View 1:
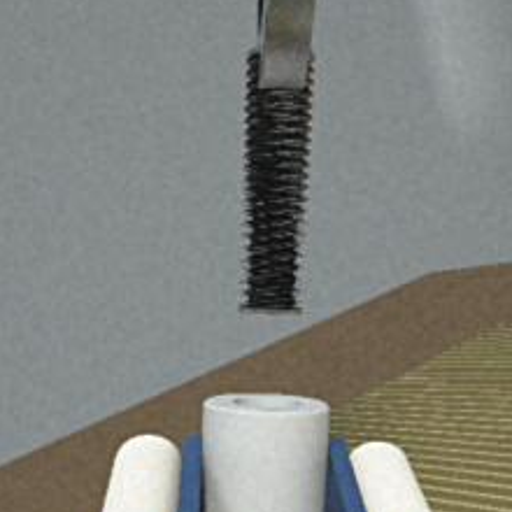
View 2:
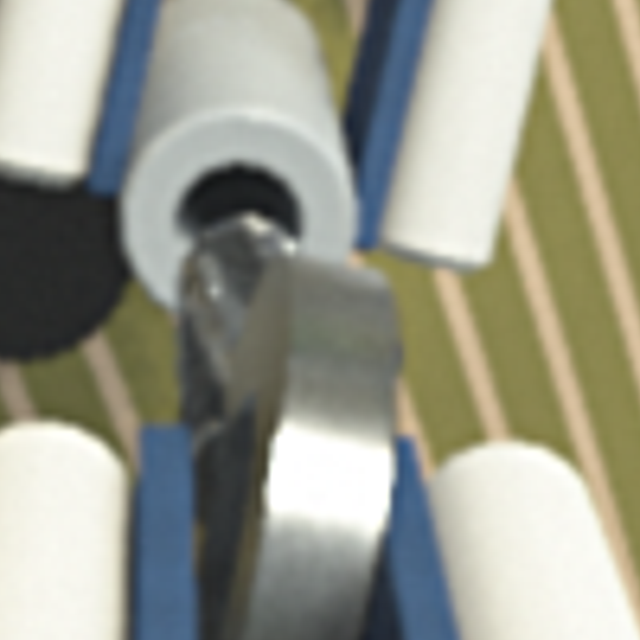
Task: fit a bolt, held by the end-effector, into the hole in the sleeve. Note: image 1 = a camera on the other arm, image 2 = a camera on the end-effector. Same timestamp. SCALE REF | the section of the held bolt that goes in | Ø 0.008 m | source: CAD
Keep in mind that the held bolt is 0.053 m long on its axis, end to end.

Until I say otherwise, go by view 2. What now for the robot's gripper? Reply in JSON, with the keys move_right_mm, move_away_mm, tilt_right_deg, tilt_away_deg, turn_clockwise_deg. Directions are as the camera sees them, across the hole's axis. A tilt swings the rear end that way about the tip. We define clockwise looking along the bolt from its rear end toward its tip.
{"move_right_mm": 0.0, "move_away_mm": 0.0, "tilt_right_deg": 0, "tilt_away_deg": 0, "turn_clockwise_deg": 0}
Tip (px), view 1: (270, 313)
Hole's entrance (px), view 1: (266, 402)
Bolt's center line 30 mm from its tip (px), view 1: (281, 43)
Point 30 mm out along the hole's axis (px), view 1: (277, 139)
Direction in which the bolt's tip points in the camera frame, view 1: [-0.04, 0.99, 0.14]
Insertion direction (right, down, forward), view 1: [-0.04, 0.99, 0.14]
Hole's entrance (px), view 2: (238, 223)
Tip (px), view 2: (243, 280)
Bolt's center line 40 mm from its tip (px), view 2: (268, 588)
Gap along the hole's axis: 10.5 mm
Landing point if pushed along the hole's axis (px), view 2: (238, 223)
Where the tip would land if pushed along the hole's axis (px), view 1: (266, 402)
